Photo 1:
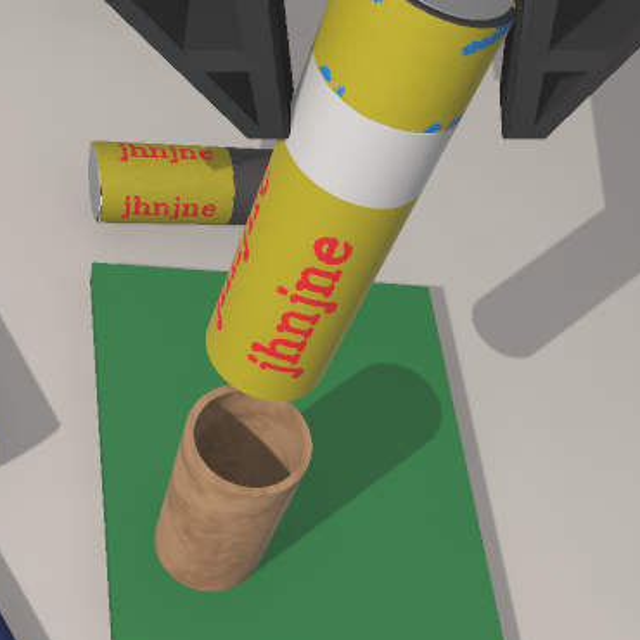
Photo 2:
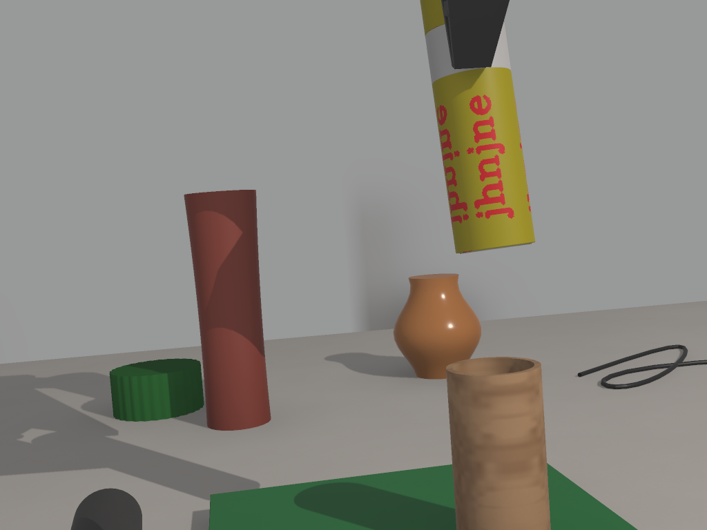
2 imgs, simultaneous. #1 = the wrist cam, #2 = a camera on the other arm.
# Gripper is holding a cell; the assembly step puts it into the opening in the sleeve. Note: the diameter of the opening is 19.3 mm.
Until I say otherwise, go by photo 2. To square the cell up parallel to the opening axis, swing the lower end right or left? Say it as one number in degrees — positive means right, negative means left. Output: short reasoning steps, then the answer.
Lower end at [495, 248]
30 mm back along its center line: [477, 120]
If it were straight, that would be at [487, 118]
The difference has a component of 10.3 px left
At about 4.42 px/mm, that's 10.3 / 4.42 = 2.3 mm
Its tail end leans asin(2.3 / 30) = 4° that way, so its lower end points right
=> -4
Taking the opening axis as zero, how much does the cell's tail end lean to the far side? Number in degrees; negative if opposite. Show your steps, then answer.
If it were straight, the cell would be seen about 87° from end-on
It's seen about 90° from end-on
Its tail end leans 90 - 87 = 3° to the far side, so its lower end points to the near side
=> 3
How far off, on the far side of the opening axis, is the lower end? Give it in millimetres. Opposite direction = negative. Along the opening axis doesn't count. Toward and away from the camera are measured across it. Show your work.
Photo 2: lower end at [495, 248], opening at [493, 365]
Photo 1: lower end at [265, 352], opening at [249, 438]
Let g be the gap along the axis, d the offset away from photo 2's camera, and s the offset to the right in photo 2
s ≈ 2.2 mm
In photo 2 it looks 26.7 mm out along the axis: 0.98 g + 0.2 d = 26.7
In photo 1 it looks -2.5 mm across the axis (right is positive): 1.0 d + 0.1 s = -2.5
Solving: g = 27.8 mm, d = -2.7 mm
=> -2.7
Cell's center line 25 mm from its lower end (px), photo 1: [317, 236]
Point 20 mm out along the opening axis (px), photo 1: [274, 375]
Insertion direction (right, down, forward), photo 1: [-0.31, 0.43, 0.85]
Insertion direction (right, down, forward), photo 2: [0.07, 1.00, 0.06]
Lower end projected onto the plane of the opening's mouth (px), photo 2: [502, 367]
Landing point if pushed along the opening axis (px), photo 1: [231, 444]
